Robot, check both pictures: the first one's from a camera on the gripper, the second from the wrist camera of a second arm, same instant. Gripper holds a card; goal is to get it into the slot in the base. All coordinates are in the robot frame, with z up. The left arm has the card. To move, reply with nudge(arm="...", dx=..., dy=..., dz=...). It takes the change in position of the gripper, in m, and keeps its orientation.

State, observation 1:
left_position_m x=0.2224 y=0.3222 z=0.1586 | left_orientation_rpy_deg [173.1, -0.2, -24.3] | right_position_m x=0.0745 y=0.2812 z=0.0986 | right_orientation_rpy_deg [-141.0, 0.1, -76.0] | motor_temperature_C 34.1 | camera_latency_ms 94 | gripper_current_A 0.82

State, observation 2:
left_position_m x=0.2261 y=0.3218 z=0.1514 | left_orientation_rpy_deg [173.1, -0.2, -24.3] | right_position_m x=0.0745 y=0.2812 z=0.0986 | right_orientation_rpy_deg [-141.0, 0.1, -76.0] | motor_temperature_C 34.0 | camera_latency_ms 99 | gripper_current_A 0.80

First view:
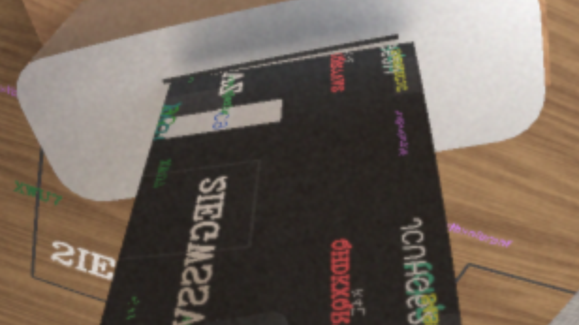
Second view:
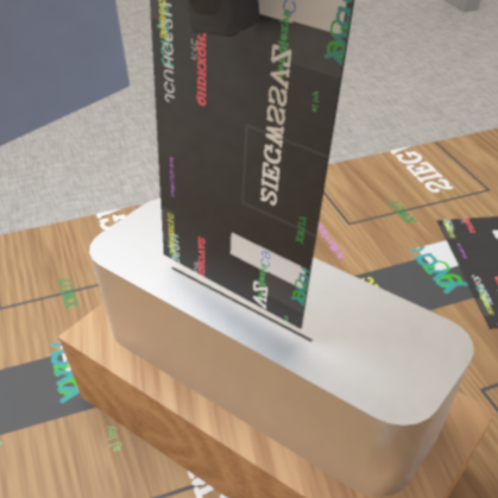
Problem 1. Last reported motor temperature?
34.0 C

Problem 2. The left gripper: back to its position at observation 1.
nudge(arm="left", dx=-0.0037, dy=0.0004, dz=0.0072)
